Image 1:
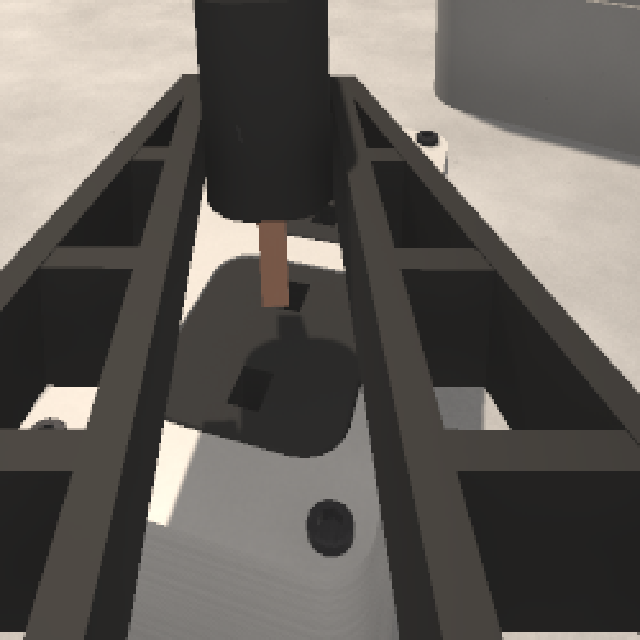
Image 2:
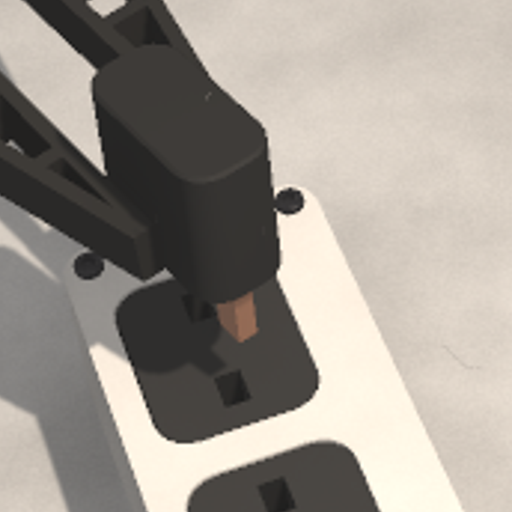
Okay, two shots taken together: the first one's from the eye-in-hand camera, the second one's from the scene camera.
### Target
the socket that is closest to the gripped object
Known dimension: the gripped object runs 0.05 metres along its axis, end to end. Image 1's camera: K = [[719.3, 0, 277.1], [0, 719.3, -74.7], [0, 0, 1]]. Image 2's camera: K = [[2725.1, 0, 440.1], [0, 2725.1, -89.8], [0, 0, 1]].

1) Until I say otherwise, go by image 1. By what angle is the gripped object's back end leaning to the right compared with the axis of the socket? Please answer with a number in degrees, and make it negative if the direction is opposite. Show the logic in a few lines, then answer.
Leading end at [275, 249]
30 mm back along its center line: [266, 81]
If it were straight, that would be at [272, 81]
The difference has a component of 5.6 px to the left
At about 6.24 px/mm, that's 5.6 / 6.24 = 0.9 mm
Its back end leans asin(0.9 / 30) = 2° that way, so its leading end points to the right
So: -2
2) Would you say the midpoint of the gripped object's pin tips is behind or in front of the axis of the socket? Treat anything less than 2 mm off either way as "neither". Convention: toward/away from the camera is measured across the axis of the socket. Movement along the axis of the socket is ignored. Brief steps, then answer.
Image 1: leading end at [275, 249], socket at [272, 337]
Image 2: leading end at [204, 295], socket at [215, 346]
Let g be the gap along the axis, d the offset away from image 1's camera, and s the offset to the right in image 1
s ≈ 0.8 mm
In image 1 it looks 13.0 mm out along the axis: 0.76 g + 0.65 d = 13.0
In image 2 it looks 9.7 mm out along the axis: 0.64 g - 0.68 d - 0.37 s = 9.7
Solving: g = 16.4 mm, d = 0.8 mm
So: neither
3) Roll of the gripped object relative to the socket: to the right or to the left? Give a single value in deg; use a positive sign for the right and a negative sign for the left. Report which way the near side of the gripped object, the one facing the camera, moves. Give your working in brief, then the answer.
Across its leading end, its midline runs from [263, 249] to [287, 248]
Matched to the socket, that would run from [264, 247] to [286, 250]
So it's rolled about 18° to the right
So: 18
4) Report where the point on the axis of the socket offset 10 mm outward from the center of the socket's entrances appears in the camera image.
[271, 286]
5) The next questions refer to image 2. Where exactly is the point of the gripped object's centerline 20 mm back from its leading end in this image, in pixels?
[194, 223]
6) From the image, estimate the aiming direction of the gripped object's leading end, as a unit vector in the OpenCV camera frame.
[0.04, 0.76, 0.65]
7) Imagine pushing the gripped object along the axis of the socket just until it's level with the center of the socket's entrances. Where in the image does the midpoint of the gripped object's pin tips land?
[214, 350]
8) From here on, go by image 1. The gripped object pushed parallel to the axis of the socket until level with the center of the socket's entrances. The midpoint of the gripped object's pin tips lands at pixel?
[277, 334]
